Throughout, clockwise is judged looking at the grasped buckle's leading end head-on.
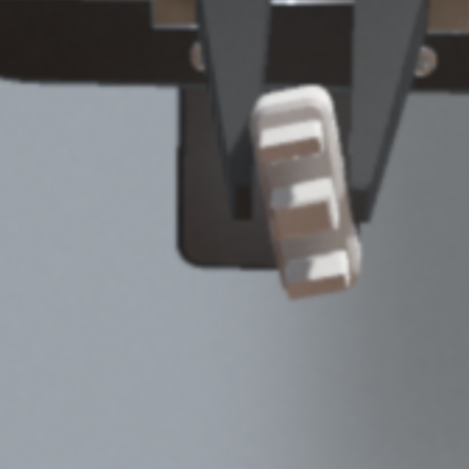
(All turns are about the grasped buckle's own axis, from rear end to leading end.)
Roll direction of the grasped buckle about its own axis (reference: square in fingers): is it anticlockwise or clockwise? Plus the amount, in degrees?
13 deg anticlockwise
